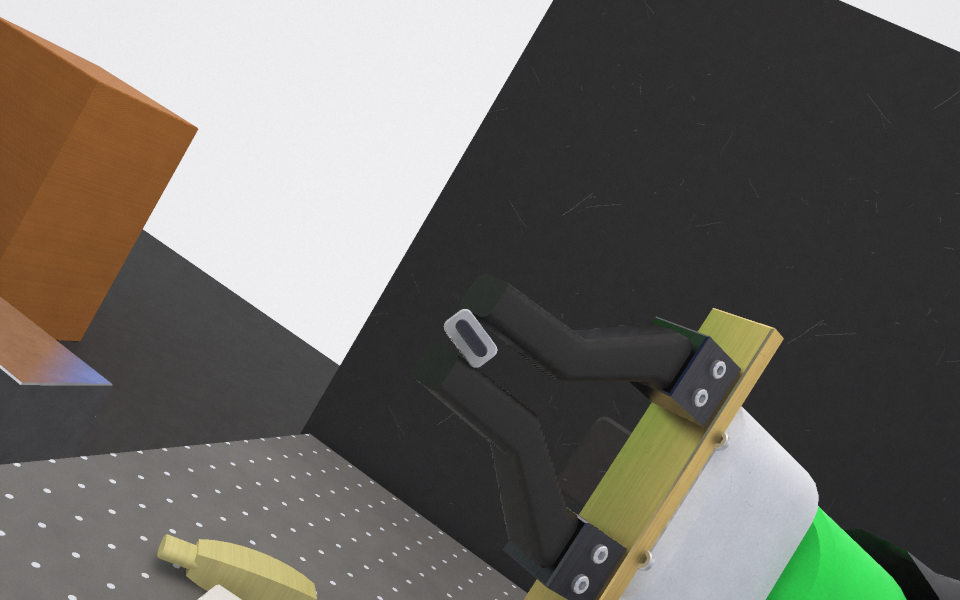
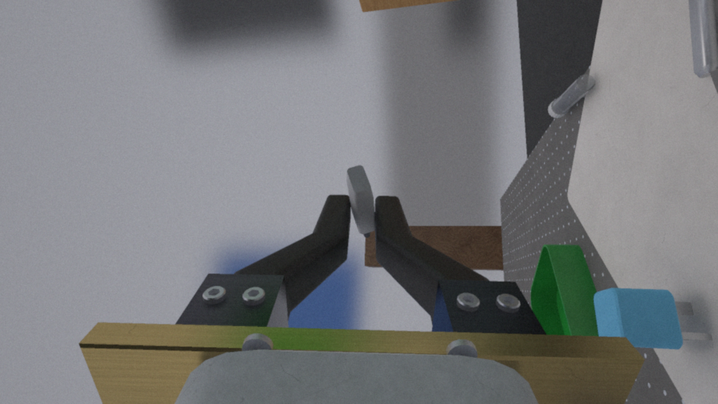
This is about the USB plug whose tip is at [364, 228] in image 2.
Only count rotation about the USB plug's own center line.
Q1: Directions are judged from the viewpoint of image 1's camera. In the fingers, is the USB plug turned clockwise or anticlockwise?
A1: clockwise
